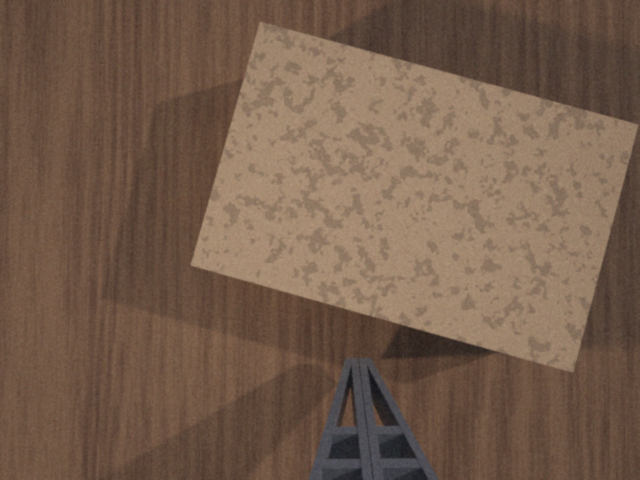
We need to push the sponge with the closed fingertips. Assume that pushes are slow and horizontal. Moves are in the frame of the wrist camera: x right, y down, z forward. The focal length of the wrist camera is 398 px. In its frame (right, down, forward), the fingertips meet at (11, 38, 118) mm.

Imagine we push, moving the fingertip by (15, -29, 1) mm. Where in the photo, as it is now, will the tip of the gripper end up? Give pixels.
(407, 272)

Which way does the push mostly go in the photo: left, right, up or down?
up

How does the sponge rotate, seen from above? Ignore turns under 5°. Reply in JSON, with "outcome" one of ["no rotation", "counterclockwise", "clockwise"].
{"outcome": "counterclockwise"}

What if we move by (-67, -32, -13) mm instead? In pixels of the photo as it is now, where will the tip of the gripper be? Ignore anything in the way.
(107, 266)
